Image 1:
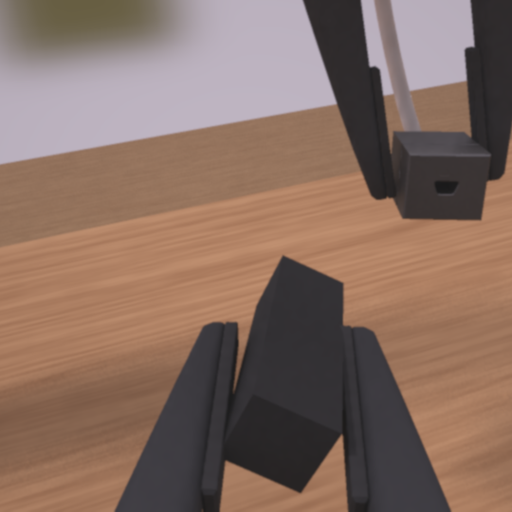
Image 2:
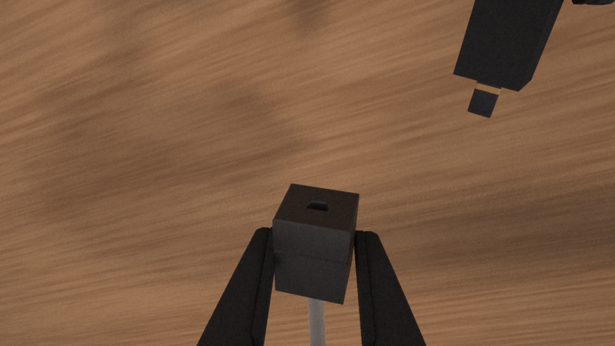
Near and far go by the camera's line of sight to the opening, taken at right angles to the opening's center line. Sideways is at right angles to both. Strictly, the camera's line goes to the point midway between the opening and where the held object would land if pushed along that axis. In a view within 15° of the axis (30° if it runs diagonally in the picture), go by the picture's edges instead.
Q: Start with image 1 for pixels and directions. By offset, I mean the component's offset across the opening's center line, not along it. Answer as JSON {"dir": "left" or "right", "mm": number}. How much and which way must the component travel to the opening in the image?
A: {"dir": "right", "mm": 33.5}
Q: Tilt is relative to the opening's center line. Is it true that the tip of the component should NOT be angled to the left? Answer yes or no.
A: no
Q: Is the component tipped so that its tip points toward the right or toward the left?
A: Its tip points toward the right.
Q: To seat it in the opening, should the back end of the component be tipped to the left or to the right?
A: right
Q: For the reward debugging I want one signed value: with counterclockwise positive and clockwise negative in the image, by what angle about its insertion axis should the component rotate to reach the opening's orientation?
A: 24°
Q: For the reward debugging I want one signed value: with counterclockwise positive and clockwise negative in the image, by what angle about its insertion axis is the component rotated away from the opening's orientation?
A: -24°
